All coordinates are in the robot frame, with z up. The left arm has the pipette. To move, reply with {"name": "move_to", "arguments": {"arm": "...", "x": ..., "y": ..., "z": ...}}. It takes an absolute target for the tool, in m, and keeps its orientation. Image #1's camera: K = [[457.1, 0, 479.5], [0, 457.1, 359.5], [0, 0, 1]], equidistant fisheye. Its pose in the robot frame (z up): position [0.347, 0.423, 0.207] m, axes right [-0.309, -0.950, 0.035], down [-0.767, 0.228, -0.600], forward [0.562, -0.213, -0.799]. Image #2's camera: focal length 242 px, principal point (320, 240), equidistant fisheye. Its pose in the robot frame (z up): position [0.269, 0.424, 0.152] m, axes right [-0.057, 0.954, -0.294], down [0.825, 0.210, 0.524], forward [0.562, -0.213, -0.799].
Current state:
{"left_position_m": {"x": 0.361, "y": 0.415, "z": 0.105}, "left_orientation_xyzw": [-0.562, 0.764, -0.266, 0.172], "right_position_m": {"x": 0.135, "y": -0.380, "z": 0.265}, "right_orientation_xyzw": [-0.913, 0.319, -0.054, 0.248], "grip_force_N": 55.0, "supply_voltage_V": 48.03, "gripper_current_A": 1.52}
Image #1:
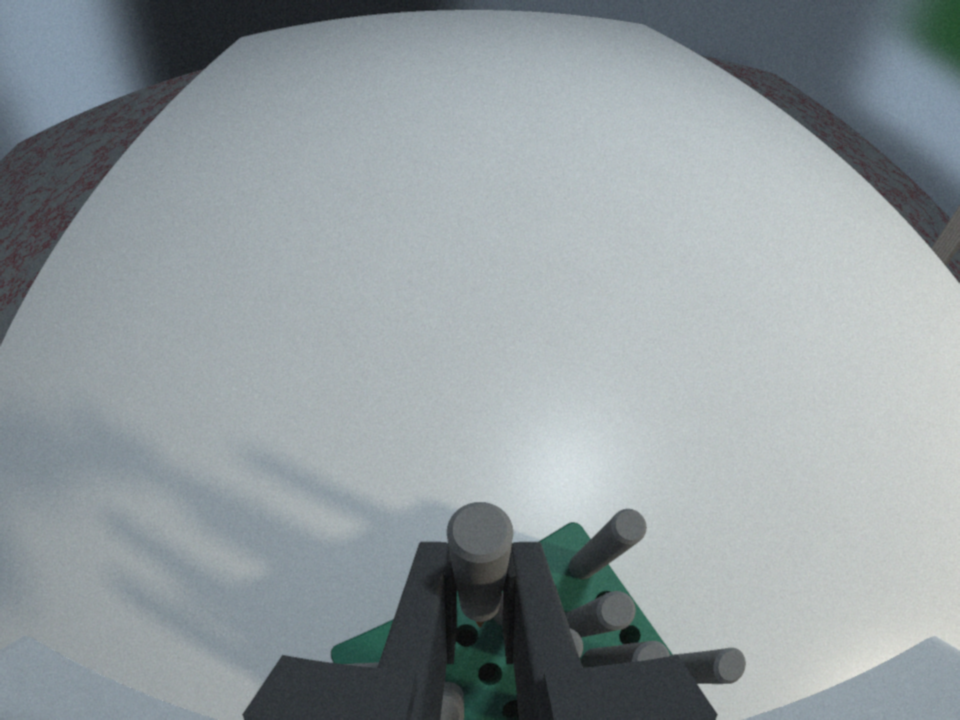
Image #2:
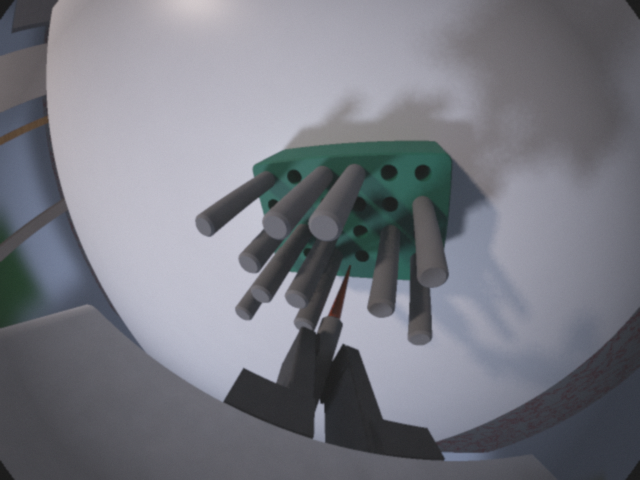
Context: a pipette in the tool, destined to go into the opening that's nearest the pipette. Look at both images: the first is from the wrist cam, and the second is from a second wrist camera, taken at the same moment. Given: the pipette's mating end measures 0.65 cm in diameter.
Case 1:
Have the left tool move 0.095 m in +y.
{"name": "move_to", "arguments": {"arm": "left", "x": 0.361, "y": 0.510, "z": 0.105}}

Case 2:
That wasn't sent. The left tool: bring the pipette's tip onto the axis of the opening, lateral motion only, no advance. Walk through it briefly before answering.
Now at {"x": 0.361, "y": 0.415, "z": 0.105}
Move by {"x": -0.002, "y": 0.005, "z": 0.000}
x: 0.361 - 0.002 = 0.359
y: 0.415 + 0.005 = 0.420
z: 0.105 + 0.000 = 0.105
So: {"name": "move_to", "arguments": {"arm": "left", "x": 0.359, "y": 0.420, "z": 0.105}}
